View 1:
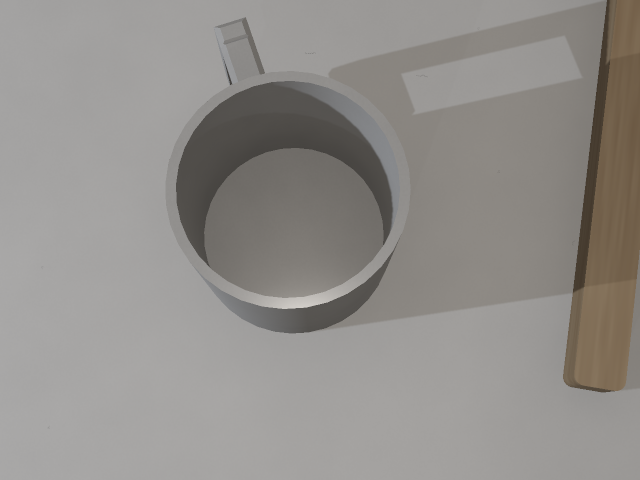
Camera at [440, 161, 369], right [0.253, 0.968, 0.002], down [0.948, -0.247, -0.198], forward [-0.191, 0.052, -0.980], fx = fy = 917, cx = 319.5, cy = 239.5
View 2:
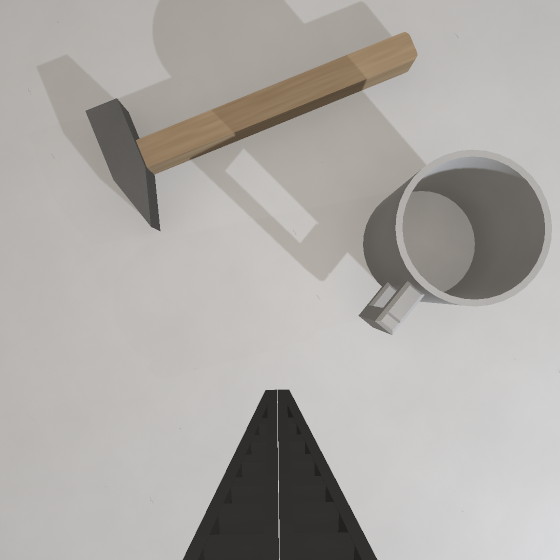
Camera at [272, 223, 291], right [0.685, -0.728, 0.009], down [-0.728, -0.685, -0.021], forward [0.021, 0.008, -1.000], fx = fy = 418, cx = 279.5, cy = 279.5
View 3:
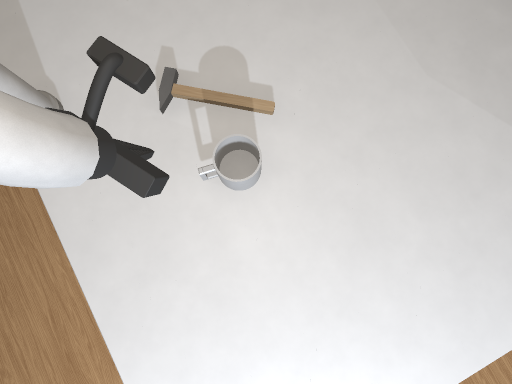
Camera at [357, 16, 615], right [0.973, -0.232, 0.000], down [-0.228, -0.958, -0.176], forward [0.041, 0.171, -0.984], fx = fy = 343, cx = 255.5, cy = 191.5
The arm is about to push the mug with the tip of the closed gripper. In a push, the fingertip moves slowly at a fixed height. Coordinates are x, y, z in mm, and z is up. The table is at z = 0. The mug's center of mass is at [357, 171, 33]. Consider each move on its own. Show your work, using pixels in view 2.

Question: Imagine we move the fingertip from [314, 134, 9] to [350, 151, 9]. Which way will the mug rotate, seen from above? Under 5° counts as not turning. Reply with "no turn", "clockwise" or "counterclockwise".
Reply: Center of mass: [432, 246]
Path: [415, 332] to [432, 277]
Looking along the push, its line passes 14 mm right of the center of mass.
Pushing on the right turns it counterclockwise.
Answer: counterclockwise

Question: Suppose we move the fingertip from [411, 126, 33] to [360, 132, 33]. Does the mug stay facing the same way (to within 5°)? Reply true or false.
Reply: Center of mass: [432, 246]
Path: [542, 232] to [480, 286]
Looking along the push, its line passes 38 mm left of the center of mass.
Pushing on the left turns it clockwise.
Answer: false

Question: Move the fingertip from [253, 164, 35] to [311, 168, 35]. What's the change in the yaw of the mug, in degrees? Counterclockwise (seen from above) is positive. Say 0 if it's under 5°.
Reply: Center of mass: [432, 246]
Path: [326, 377] to [386, 303]
The line of the push goes through the center of mass.
That leaves almost no lever to turn it.
Answer: 0

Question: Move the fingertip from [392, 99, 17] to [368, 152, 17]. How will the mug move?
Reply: Center of mass: [432, 246]
Path: [538, 285] to [455, 256]
Looking along the push, its line passes 2 mm right of the center of mass.
That leaves almost no lever to turn it.
Answer: It slides along with almost no turn.
